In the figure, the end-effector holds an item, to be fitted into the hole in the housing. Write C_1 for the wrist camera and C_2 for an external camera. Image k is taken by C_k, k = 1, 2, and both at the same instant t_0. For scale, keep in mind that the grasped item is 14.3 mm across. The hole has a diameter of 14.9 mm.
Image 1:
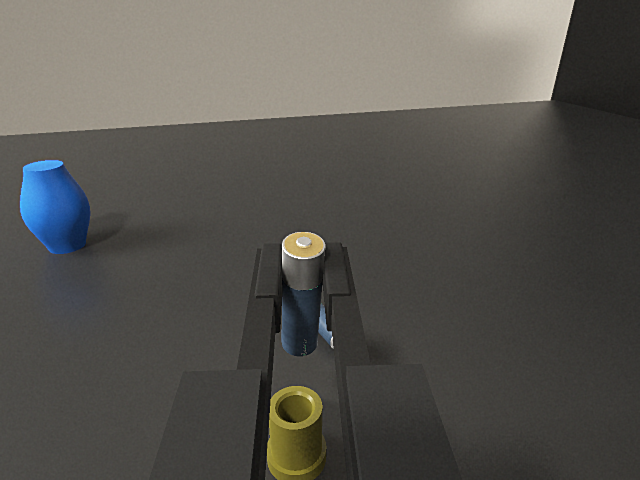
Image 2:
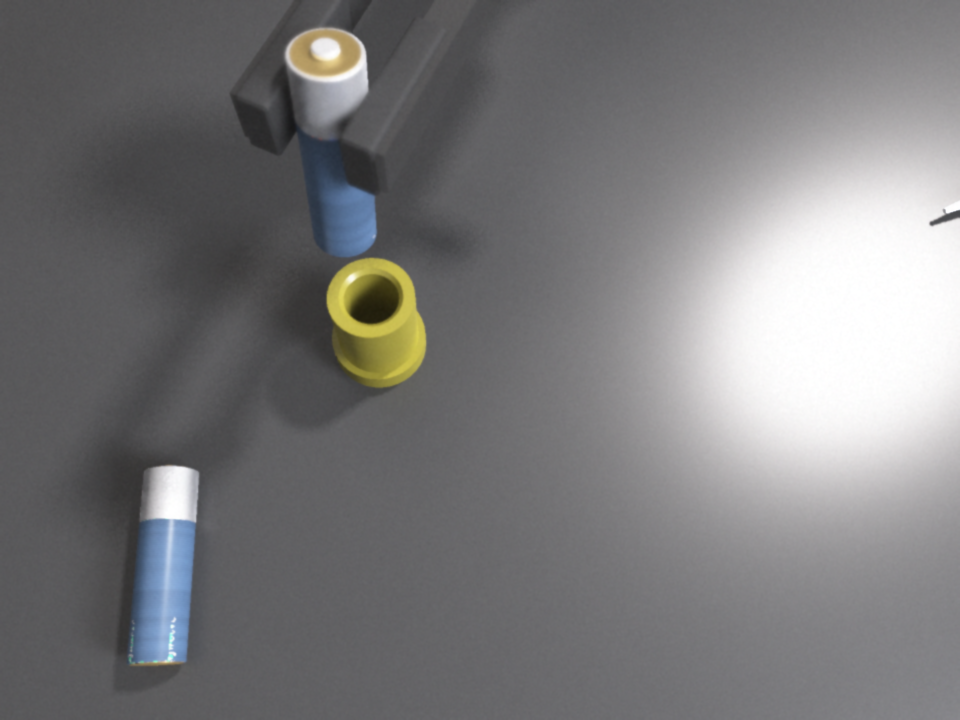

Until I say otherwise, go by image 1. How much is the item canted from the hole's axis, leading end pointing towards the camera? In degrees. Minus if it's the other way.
-10.2
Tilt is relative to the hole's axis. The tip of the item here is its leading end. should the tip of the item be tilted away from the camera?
no
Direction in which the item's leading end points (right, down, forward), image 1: [-0.06, 0.79, 0.61]
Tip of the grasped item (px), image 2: (345, 233)
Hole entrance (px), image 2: (371, 297)
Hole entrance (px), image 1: (295, 406)
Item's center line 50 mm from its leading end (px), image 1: (303, 243)
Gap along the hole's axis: 34.2 mm
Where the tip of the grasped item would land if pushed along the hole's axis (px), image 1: (301, 403)
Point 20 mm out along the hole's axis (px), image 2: (363, 261)
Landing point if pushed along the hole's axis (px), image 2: (359, 298)
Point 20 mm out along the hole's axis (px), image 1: (294, 371)
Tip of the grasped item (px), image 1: (299, 342)
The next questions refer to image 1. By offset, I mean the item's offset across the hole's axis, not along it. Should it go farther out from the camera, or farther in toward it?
Farther in toward the camera, 1.5 mm.
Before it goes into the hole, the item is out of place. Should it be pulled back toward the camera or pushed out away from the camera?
Pulled back
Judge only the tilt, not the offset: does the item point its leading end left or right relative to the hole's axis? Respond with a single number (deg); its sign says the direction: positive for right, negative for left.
-2.3
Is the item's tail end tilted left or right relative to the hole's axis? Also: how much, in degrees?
Right, 2.3°
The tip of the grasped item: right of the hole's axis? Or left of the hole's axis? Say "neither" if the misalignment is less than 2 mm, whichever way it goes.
Right
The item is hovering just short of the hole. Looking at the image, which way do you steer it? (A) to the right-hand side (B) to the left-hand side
B
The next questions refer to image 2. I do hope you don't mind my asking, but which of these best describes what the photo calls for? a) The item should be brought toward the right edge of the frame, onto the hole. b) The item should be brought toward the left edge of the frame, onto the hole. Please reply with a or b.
a
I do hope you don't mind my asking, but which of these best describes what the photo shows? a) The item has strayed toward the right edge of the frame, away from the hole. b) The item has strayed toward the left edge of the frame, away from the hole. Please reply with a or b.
b
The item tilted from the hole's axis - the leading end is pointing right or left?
Left
